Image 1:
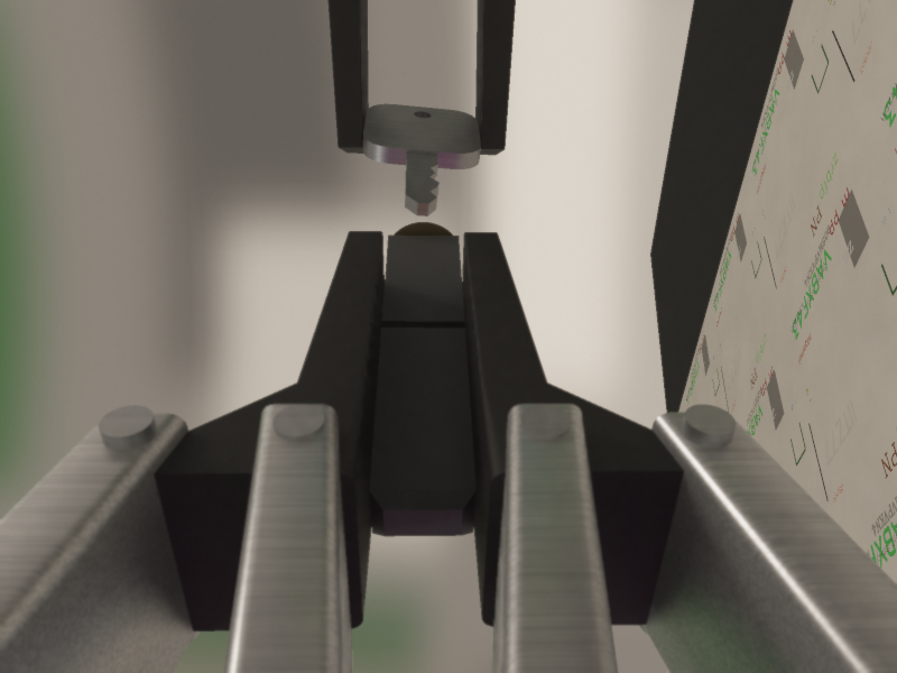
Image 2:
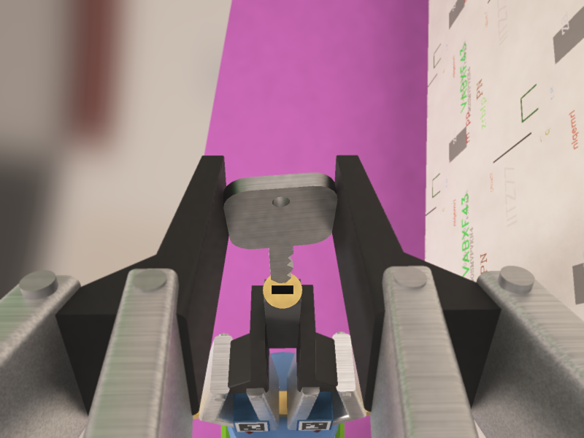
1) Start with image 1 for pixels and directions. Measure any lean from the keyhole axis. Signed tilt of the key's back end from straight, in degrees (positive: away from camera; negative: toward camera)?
+2°

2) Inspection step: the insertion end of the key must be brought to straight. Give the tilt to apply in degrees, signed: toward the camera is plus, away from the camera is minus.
-2°

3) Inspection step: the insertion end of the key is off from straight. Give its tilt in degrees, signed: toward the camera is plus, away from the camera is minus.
2°

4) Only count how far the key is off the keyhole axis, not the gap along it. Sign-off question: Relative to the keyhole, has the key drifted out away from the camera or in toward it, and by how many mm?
In toward the camera, 1.6 mm

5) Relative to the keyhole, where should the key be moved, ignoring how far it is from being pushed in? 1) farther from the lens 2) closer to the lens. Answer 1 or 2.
1

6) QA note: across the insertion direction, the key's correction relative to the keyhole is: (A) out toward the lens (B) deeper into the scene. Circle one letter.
B
